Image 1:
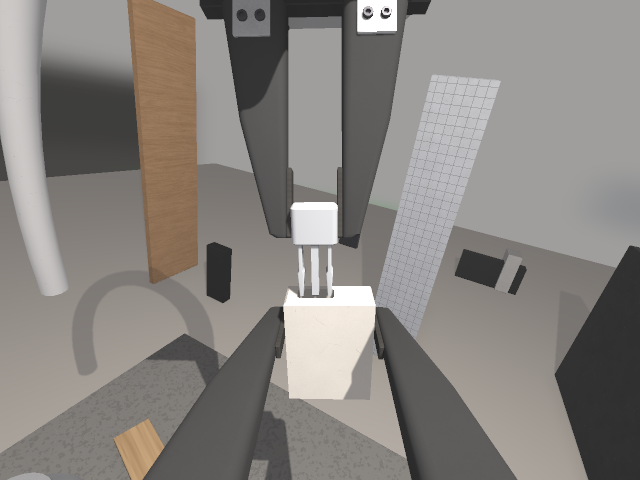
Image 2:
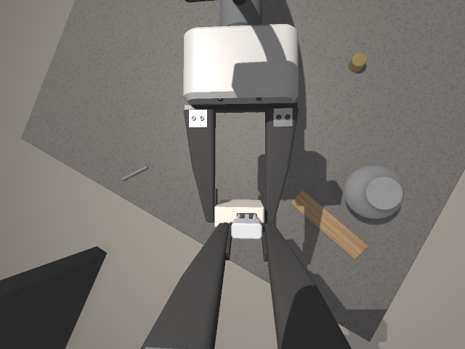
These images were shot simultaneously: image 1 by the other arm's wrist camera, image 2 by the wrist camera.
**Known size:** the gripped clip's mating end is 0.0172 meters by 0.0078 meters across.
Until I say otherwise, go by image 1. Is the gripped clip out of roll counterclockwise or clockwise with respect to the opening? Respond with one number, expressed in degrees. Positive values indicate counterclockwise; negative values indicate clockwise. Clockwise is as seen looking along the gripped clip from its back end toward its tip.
0

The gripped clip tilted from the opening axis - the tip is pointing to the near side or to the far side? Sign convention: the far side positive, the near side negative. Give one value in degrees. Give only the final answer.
0

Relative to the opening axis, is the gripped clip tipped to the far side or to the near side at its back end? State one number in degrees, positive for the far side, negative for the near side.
0
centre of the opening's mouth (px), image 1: [315, 293]
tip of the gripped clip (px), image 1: [315, 292]
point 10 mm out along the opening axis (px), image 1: [315, 275]
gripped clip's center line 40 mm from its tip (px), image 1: [314, 215]
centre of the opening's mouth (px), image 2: [246, 218]
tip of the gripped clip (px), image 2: [246, 218]
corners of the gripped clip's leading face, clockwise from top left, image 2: [238, 213], [255, 214], [255, 222], [238, 222]
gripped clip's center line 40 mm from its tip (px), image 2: [246, 229]
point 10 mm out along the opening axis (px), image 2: [246, 220]
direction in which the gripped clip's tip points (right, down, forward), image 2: [0.07, 0.00, 1.00]
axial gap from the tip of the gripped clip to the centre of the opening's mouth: 0.8 mm
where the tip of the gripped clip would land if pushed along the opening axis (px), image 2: [246, 218]
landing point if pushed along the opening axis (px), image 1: [315, 293]
